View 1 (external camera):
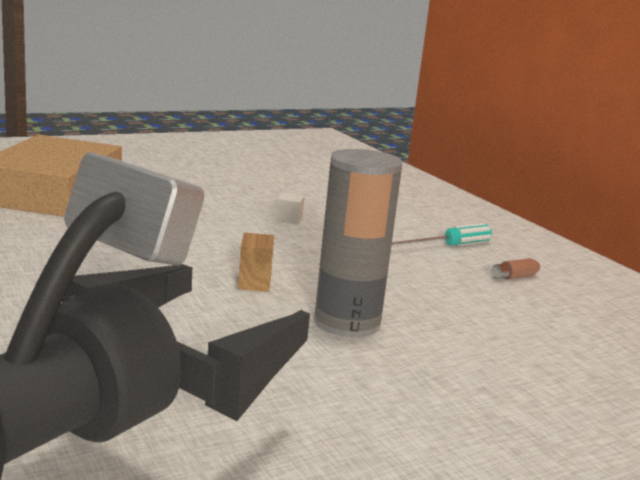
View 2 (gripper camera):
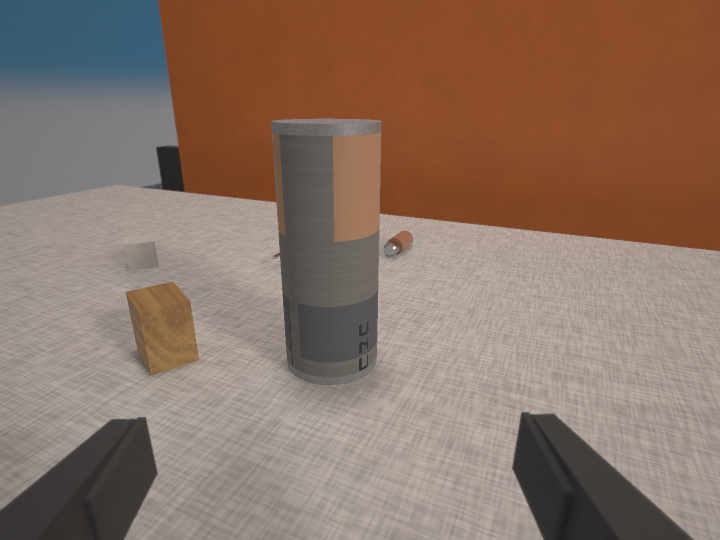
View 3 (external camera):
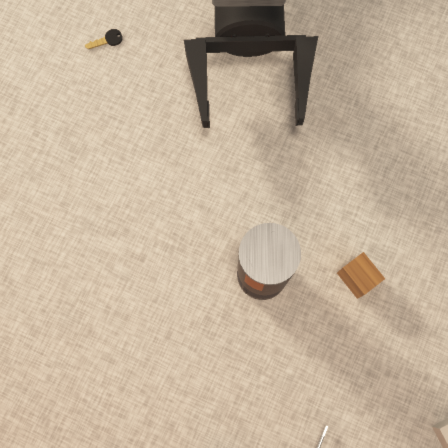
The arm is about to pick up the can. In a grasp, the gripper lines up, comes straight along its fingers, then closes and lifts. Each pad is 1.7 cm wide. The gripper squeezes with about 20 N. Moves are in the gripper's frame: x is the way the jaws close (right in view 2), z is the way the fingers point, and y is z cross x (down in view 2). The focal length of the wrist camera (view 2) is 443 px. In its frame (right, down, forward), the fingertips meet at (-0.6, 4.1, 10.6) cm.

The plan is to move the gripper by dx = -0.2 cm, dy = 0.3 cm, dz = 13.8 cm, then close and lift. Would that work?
Yes.

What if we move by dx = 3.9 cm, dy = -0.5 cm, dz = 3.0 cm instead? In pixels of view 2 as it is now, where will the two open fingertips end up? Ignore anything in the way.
(324, 357) and (611, 355)

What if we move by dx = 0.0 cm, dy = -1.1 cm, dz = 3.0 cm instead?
(189, 341) and (485, 338)

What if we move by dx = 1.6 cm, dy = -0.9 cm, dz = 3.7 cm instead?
(249, 334) and (527, 332)

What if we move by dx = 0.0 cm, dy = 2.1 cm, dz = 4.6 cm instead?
(217, 395) and (462, 393)

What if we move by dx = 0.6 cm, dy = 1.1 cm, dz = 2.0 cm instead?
(209, 425) and (508, 422)
